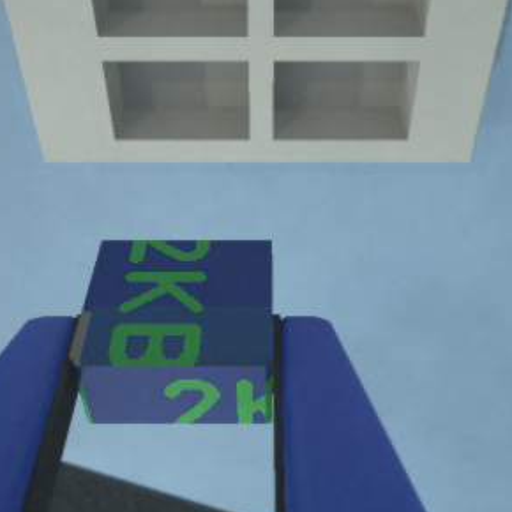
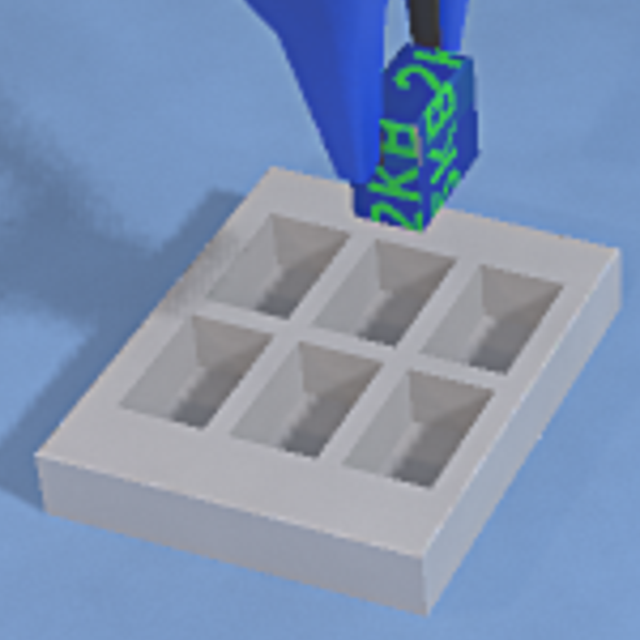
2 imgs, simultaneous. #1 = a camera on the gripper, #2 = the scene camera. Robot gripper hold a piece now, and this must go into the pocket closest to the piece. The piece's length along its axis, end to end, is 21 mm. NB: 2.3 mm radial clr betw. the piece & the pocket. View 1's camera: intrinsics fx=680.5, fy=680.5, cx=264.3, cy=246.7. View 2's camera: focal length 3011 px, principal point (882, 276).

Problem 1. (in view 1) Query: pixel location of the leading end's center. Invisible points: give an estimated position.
(190, 270)
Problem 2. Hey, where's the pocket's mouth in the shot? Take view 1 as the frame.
(179, 102)
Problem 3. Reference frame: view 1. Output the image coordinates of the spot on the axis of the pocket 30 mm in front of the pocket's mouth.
(161, 194)
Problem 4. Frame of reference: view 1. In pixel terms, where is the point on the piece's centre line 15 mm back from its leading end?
(180, 353)
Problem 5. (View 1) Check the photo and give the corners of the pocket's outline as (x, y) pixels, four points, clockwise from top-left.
(101, 61), (248, 61), (250, 140), (114, 140)
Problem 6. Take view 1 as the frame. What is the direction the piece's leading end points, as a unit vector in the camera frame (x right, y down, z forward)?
[0.00, -0.65, 0.76]
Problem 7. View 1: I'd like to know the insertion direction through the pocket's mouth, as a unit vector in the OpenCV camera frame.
[0.00, -0.65, 0.76]
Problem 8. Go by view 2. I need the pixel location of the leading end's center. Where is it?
(417, 189)
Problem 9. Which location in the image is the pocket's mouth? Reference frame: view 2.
(419, 427)
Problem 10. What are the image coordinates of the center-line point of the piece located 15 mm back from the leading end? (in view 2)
(412, 116)
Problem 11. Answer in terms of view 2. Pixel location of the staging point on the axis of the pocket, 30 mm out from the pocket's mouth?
(409, 295)
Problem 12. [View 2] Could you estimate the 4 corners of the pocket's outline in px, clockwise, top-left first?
(408, 368), (495, 390), (431, 489), (340, 465)
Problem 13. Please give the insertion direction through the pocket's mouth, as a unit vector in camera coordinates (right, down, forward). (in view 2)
[-0.04, 0.77, 0.63]
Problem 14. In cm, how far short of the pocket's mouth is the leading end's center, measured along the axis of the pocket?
4.81 cm
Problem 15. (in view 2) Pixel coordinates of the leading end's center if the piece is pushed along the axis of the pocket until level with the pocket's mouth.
(433, 404)
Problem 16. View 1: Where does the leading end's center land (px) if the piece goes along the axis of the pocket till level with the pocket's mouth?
(211, 101)
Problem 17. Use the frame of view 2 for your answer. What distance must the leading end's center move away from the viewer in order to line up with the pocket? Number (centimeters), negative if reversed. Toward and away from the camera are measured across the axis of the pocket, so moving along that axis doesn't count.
-0.56
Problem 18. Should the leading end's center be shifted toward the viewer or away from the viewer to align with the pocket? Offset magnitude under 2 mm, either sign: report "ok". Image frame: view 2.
Toward
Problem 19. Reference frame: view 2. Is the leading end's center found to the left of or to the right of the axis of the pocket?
Right
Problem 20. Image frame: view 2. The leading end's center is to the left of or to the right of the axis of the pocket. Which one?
Right
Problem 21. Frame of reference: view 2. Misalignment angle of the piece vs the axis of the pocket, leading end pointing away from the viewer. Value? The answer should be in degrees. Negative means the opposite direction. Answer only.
0
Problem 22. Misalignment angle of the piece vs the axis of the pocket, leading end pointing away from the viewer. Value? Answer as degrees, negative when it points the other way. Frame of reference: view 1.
0
